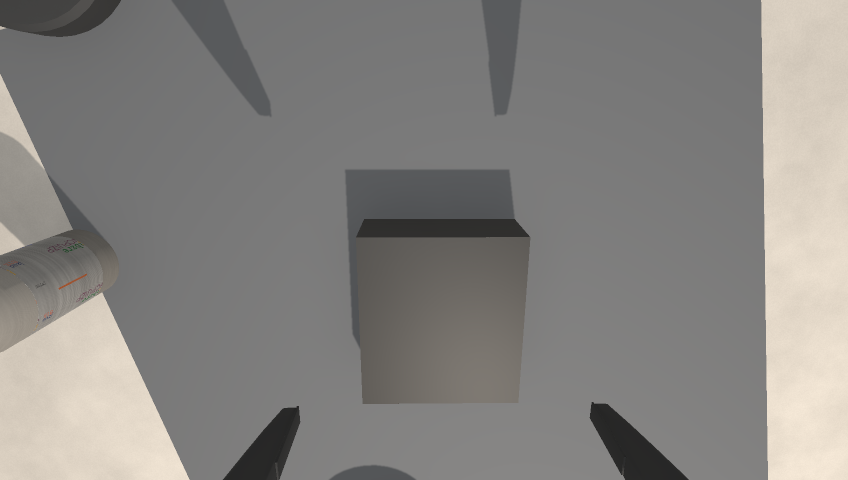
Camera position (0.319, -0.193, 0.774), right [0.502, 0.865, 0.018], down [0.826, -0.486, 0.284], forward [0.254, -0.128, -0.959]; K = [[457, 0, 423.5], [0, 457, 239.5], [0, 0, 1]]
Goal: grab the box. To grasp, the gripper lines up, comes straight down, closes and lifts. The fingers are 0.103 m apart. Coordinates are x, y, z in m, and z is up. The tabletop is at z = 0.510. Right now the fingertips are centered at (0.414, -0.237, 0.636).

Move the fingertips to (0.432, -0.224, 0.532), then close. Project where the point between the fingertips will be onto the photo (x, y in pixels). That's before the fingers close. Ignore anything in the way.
(469, 308)

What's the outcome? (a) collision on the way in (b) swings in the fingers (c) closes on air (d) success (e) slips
a

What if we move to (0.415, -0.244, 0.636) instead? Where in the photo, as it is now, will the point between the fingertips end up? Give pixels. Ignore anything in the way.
(431, 421)

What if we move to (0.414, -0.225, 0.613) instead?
(469, 361)
